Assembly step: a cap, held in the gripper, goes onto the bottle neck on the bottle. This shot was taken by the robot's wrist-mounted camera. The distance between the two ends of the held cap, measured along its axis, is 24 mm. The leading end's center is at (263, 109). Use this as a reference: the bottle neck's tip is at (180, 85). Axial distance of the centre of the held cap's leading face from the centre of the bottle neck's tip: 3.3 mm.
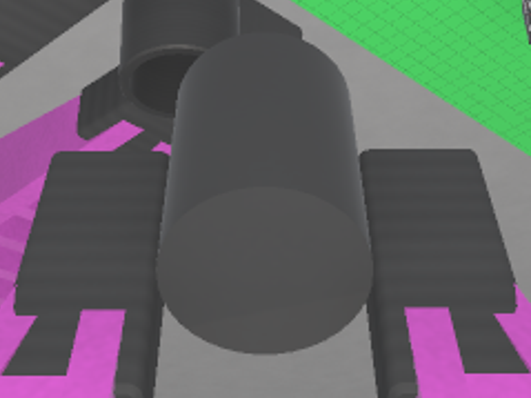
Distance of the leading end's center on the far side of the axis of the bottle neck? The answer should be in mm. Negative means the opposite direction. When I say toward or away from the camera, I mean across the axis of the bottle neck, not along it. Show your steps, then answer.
Leading end at (263, 109), bottle neck at (180, 85)
Gap along the axis ≈ 3.3 mm
Pushed straight on, it lands at (262, 80)
Its miss has a component of 4.0 px nearer to the camera
Scale that way ≈ 6.32 px/mm
Offset = 4.0 / 6.32 = 0.6 mm
Answer: -0.6
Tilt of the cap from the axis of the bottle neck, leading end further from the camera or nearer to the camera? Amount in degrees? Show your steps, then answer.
If it were straight, the cap would be seen about 55° from end-on
It's seen about 31° from end-on
Its rear end leans 55 - 31 = 24° nearer to the camera, so its leading end points further from the camera
Answer: 24 deg further
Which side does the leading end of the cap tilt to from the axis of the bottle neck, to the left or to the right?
right
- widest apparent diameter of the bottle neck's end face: 122 px
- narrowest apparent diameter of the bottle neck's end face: 74 px
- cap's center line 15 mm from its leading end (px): (264, 202)
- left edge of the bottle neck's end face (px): (118, 85)
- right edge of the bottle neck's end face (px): (241, 84)
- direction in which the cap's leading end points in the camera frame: [0.00, -0.59, 0.81]
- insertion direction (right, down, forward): [-0.03, -0.87, 0.50]
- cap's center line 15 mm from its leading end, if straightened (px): (268, 250)
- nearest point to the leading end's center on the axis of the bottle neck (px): (179, 113)
